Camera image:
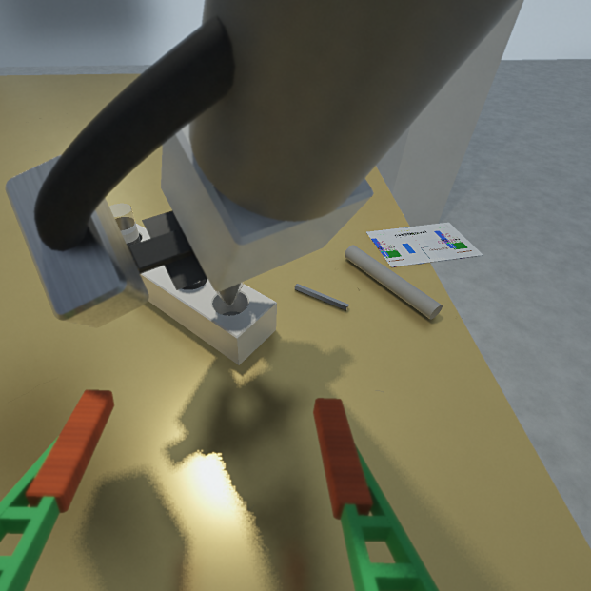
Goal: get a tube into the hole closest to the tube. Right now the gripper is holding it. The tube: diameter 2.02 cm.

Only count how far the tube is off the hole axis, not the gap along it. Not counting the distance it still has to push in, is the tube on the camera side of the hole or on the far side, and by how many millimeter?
On the camera side, 1.5 mm.
